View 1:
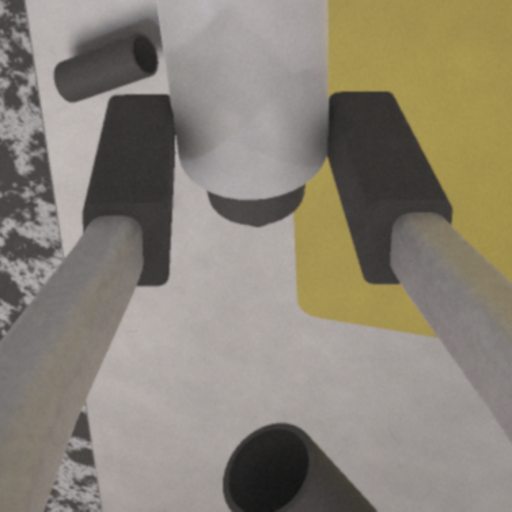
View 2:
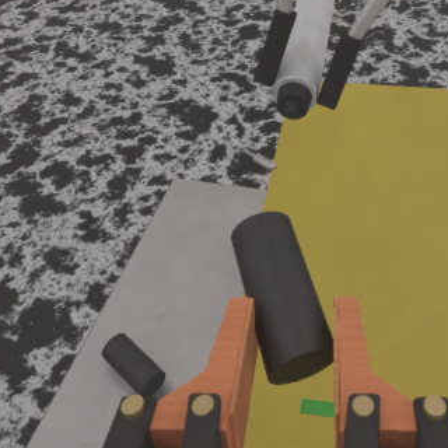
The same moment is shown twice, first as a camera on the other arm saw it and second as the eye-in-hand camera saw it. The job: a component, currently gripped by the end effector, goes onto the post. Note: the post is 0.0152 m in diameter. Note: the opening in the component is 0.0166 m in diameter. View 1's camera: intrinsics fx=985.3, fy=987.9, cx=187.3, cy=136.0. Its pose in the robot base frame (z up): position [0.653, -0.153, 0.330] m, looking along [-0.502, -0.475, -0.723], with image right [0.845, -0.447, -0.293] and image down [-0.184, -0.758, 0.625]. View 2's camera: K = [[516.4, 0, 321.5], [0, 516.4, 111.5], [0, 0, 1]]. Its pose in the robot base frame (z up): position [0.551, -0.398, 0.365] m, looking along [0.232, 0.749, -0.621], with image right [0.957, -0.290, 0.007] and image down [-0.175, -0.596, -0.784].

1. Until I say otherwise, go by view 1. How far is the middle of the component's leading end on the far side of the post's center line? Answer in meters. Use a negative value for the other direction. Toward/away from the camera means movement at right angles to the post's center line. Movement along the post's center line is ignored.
-0.0047
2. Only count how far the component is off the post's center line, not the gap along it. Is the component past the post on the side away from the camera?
No
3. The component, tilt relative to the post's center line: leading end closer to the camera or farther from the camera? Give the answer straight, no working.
farther
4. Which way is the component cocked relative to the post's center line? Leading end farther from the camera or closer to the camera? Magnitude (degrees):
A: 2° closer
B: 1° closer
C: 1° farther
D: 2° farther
D
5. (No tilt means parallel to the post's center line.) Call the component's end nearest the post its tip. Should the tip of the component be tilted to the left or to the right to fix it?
The tip should be tilted to the right.
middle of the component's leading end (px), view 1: x=267, y=470
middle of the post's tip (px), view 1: x=258, y=215
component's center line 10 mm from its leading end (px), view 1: x=293, y=496
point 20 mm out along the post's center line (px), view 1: x=264, y=303
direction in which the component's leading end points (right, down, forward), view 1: [-0.52, -0.66, -0.54]
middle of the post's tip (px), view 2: x=290, y=115
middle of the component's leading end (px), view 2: x=261, y=229
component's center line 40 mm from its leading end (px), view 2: x=299, y=353
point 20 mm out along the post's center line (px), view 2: x=282, y=149
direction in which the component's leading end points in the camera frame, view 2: [-0.33, -0.68, 0.65]
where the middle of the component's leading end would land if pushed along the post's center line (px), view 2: x=289, y=106
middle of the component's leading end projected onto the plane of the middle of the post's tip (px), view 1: x=248, y=240
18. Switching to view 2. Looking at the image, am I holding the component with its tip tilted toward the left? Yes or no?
Yes
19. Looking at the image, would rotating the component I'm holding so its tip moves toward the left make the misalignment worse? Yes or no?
Yes
